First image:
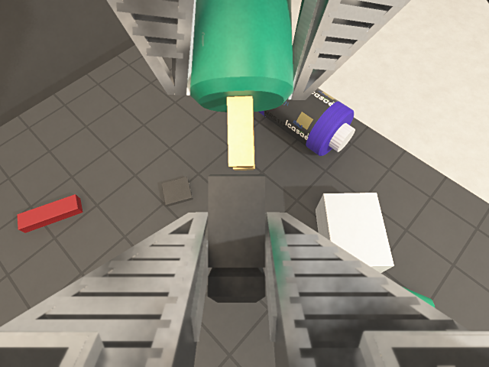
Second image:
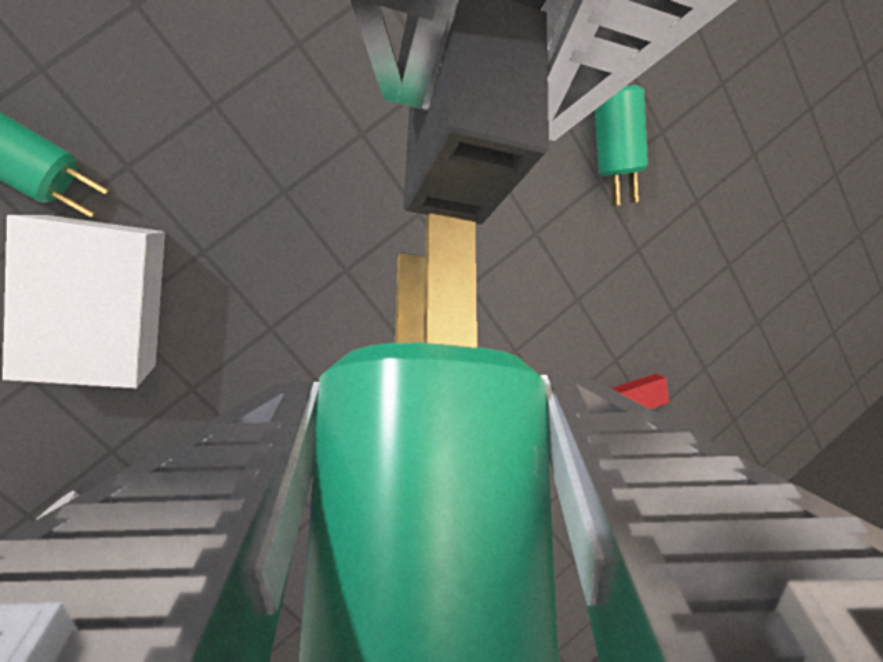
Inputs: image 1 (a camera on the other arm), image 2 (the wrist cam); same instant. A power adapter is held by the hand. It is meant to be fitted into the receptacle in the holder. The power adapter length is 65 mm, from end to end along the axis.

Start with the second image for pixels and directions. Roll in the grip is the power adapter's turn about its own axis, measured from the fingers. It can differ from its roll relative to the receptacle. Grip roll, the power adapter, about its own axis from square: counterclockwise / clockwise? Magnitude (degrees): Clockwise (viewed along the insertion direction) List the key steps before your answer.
Across its tip, its midline runs from (412, 234) to (454, 242)
Square in the fingers, that would run from (411, 238) to (456, 238)
So it's rolled about 21° clockwise
Answer: Clockwise, 21 degrees
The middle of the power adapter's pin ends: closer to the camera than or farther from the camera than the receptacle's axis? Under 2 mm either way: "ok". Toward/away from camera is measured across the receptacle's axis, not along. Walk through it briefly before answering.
The second image: tip at (433, 238), receptacle at (468, 185)
The first image: tip at (242, 169), receptacle at (237, 177)
Let g be the gap along the axis, d the offset away from the second image's camera, and s the offset to the right in the second image
s ≈ -4.3 mm
In the second image it looks 7.3 mm out along the axis: 0.86 g + 0.5 d + 0.02 s = 7.3
In the first image it looks 2.2 mm out along the axis: 1.0 g - 0.06 d + 0.02 s = 2.2
Solving: g = 2.9 mm, d = 9.8 mm
Answer: Farther
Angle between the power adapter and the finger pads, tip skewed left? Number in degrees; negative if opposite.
-2
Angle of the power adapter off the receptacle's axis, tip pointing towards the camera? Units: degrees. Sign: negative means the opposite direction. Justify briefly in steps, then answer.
If it were straight, the power adapter would be seen about 65° from end-on
It's seen about 64° from end-on
Its tail end leans 65 - 64 = 1° closer to the camera, so its tip points farther from the camera
Answer: -1
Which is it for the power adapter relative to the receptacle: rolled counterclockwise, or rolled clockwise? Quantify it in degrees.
Clockwise, 3 degrees
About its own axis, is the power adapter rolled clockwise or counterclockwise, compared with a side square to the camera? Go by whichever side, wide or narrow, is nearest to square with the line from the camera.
Clockwise
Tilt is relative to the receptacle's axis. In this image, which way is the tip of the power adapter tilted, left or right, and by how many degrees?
Left, 2 degrees
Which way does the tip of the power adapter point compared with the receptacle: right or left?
Left
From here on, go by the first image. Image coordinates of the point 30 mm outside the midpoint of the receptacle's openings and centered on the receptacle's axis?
(237, 54)
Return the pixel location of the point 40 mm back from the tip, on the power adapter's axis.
(239, 24)
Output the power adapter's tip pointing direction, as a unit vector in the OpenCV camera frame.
[0.02, 1.00, -0.01]
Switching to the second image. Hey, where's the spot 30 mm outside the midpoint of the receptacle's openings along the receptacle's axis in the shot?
(461, 429)
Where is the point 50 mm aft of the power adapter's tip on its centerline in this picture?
(428, 639)
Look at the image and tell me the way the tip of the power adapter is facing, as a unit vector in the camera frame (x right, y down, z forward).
[0.01, -0.96, 0.29]
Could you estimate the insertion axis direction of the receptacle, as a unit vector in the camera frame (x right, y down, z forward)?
[0.04, -0.96, 0.27]
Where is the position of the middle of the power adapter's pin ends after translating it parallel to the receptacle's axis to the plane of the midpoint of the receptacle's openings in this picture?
(434, 219)
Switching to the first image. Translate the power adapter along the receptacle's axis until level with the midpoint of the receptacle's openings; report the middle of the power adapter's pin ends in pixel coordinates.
(242, 179)
